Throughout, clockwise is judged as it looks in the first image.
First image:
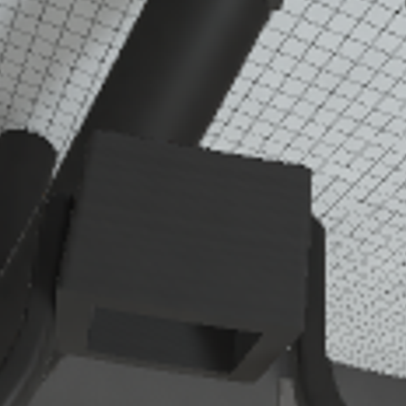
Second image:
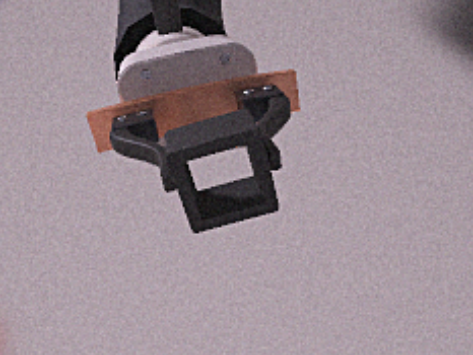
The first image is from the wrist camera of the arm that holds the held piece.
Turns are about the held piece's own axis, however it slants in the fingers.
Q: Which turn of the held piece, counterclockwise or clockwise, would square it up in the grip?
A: Counterclockwise
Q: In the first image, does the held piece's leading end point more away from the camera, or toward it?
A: Away
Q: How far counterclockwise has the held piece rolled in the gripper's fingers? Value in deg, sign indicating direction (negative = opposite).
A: -6
